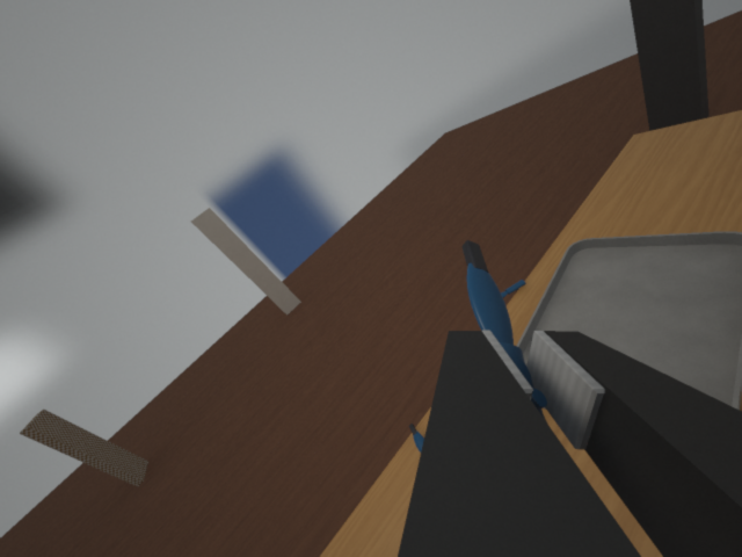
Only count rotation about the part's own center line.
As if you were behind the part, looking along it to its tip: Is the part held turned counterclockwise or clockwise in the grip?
clockwise

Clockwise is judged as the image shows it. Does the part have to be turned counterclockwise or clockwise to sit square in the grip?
counterclockwise

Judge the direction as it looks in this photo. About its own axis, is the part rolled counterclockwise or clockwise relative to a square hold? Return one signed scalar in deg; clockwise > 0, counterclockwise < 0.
22.3

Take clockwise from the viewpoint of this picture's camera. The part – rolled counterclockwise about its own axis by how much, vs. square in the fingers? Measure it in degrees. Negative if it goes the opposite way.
-22.3
